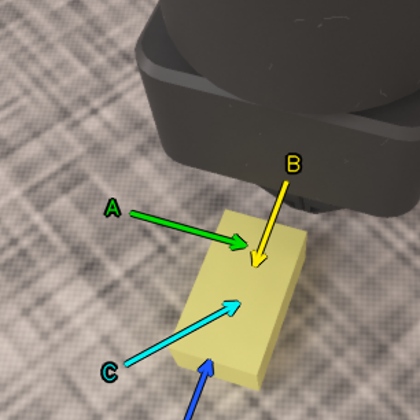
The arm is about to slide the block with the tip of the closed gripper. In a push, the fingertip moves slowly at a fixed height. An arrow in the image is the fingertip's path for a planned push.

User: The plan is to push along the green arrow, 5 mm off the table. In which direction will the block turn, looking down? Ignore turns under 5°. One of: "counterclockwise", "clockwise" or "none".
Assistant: clockwise
